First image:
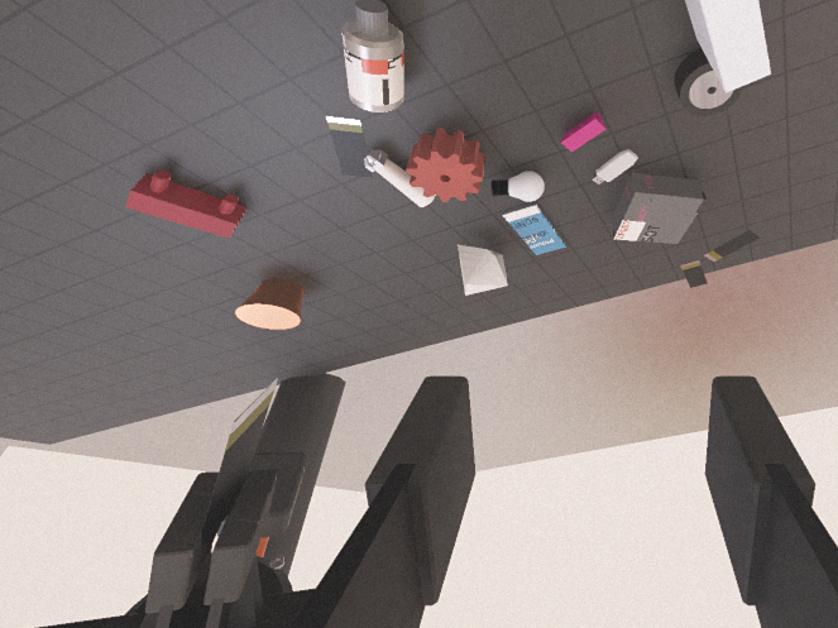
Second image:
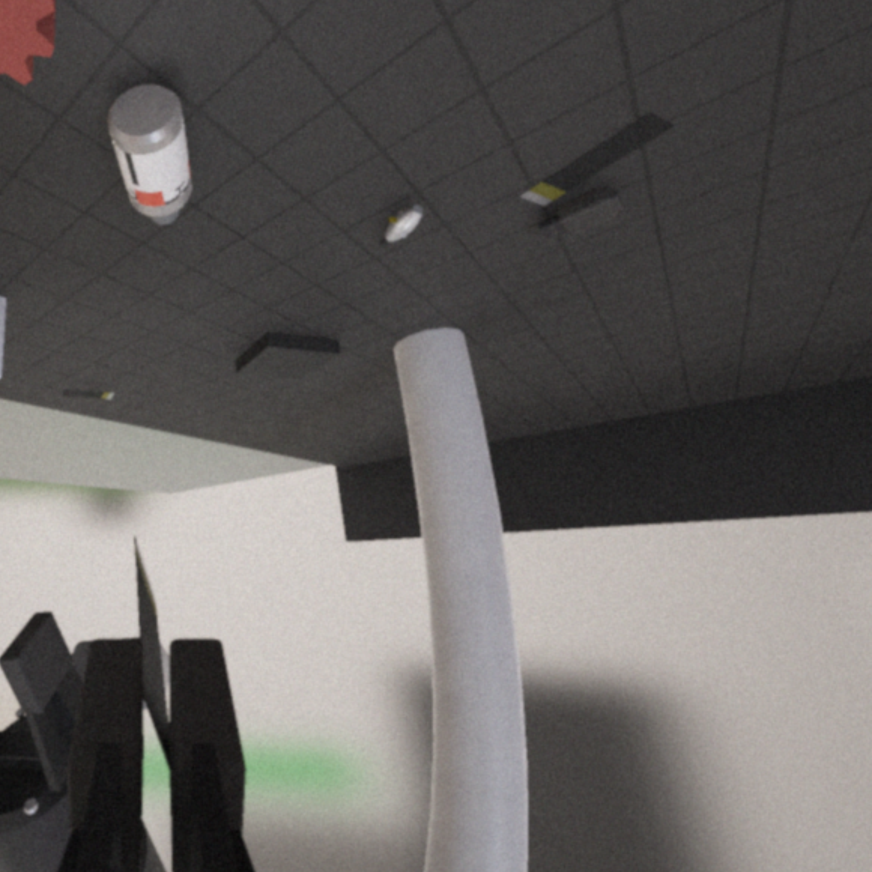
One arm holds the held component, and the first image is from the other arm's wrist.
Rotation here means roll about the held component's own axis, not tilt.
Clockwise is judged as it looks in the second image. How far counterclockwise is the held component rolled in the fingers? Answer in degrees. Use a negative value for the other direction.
16

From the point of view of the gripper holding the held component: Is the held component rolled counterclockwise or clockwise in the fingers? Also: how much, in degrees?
16 degrees counterclockwise

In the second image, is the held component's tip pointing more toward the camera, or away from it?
away

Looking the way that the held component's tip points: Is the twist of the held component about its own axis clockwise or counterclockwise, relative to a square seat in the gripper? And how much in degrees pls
16 degrees counterclockwise

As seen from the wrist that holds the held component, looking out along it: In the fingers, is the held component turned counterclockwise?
yes
